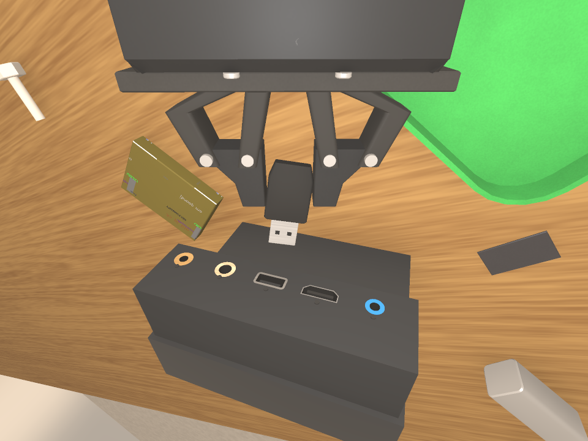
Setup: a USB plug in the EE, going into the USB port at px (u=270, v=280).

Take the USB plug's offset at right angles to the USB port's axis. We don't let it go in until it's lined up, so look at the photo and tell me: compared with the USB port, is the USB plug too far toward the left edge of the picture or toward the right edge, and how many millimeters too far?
Toward the right edge, 6.1 mm
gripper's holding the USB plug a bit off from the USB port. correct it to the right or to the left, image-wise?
to the left
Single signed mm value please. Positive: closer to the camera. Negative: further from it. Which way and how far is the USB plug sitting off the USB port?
-14.3
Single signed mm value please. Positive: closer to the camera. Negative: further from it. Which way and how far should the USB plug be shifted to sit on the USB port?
14.3
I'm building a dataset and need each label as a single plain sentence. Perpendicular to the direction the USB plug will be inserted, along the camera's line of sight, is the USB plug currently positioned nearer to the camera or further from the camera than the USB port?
It is positioned further from the camera.
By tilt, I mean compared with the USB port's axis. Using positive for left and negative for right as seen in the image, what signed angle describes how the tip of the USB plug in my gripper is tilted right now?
10°
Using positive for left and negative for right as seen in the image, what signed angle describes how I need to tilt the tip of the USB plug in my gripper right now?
-10°
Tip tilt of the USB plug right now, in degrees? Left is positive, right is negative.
+10°
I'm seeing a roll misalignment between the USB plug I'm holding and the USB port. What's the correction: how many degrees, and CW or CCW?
19° CW
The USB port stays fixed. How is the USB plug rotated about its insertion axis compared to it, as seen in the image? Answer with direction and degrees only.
counterclockwise 19 degrees
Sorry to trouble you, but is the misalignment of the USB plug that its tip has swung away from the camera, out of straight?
No
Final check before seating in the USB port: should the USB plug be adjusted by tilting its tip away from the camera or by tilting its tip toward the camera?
It should be adjusted by tilting its tip 10° away from the camera.
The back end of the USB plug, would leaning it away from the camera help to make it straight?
No
